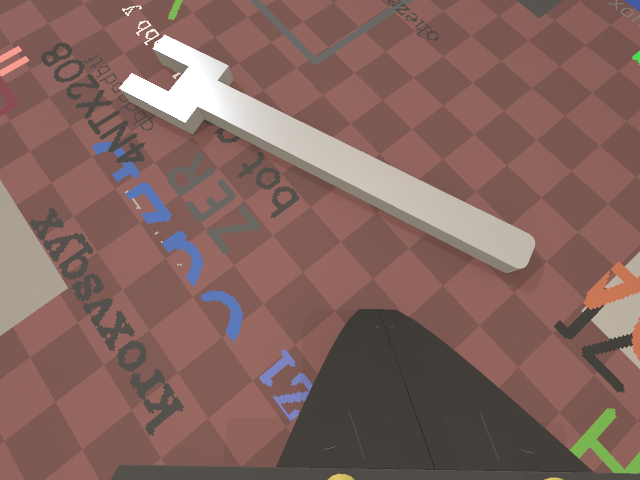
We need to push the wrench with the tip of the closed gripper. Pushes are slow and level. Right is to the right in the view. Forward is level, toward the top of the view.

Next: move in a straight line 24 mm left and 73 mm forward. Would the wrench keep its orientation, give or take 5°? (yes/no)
no
